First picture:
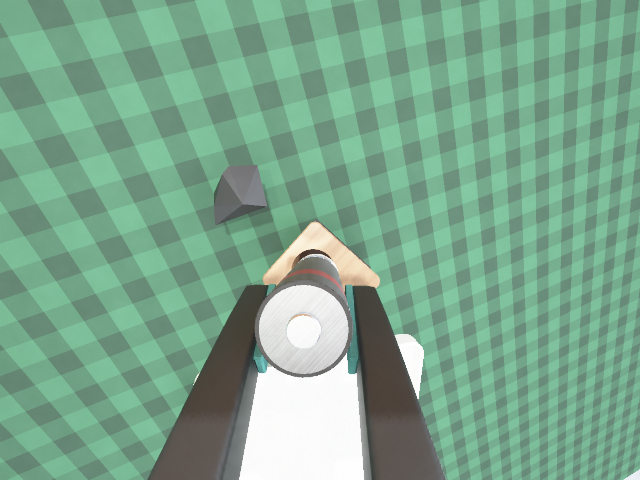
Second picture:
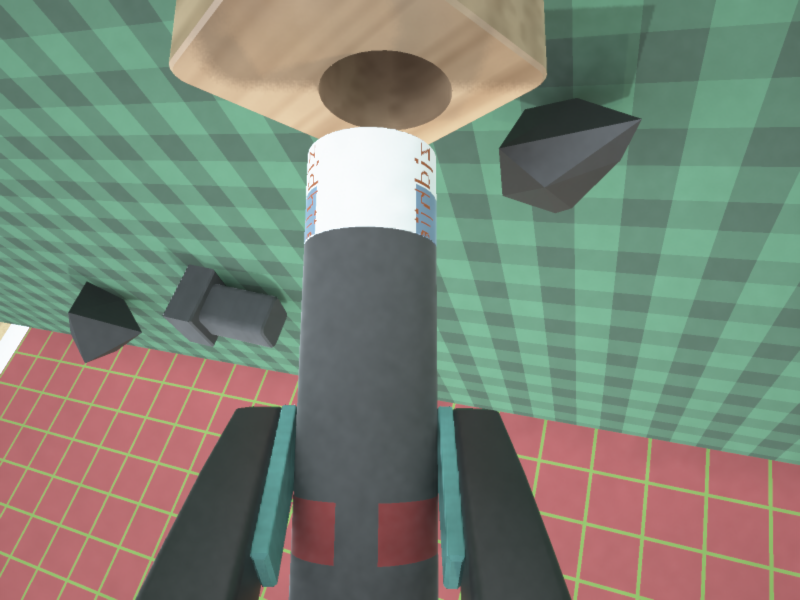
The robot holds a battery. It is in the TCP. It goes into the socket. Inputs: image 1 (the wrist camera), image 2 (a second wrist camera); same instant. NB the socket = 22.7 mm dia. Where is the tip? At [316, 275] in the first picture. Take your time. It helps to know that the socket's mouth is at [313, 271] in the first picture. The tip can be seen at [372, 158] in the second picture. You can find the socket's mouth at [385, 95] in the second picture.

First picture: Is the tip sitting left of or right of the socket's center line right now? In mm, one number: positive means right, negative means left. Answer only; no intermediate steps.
1.9
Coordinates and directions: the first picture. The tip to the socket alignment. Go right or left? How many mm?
1.9 mm left
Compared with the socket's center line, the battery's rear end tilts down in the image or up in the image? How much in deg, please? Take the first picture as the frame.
1 degree up
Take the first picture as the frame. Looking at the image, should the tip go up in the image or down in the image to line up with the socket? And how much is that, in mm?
0.4 mm up
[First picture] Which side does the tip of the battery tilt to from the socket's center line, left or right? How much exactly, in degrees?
0 degrees
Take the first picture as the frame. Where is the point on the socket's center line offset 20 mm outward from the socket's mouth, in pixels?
[311, 278]
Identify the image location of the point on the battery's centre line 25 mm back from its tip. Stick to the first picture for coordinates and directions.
[313, 286]
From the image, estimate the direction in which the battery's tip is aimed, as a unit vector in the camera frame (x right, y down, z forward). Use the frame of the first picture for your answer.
[0.01, -0.02, 1.00]
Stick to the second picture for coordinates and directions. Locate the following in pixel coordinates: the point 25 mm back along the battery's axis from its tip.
[369, 306]
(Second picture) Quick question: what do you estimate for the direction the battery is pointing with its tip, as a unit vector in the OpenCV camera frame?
[0.01, -0.98, 0.20]
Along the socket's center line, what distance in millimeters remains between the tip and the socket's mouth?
12.0 mm
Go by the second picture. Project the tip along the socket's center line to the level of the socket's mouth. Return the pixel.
[374, 93]
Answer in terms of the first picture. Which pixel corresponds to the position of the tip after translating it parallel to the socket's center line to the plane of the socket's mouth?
[316, 271]
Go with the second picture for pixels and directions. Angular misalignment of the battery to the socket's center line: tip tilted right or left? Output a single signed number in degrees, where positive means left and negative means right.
1
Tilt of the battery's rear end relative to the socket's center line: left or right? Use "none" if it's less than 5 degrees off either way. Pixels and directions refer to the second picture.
none
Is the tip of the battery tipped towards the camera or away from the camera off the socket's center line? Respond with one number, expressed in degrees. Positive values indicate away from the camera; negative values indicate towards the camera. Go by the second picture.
-1
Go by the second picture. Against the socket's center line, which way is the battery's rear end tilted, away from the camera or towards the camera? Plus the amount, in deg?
1 degree away
